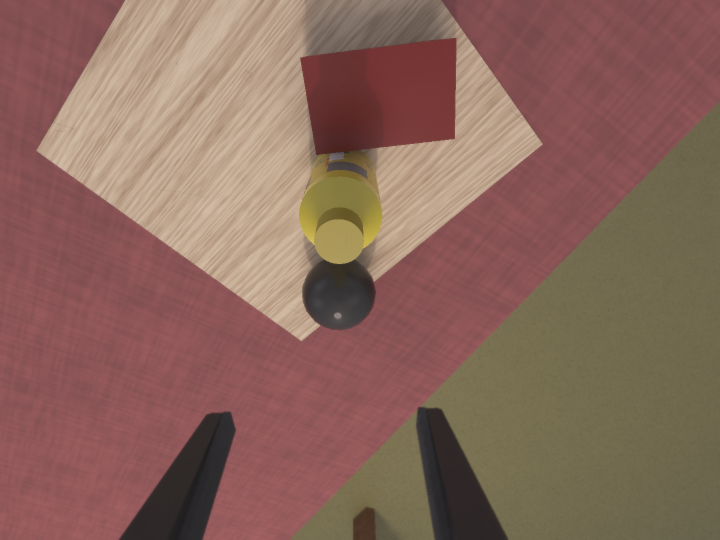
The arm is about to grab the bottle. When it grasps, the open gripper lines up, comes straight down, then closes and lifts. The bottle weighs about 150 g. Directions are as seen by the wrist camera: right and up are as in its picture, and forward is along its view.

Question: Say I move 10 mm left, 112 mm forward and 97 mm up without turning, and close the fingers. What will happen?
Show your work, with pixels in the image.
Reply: Open fingertips: (281, 174) and (369, 172)
Their height above the table: 95 mm
Way in: clear.
Between the pads: nothing. They close 10 mm to the side of it.
Answer: The fingers miss it, and close on air.
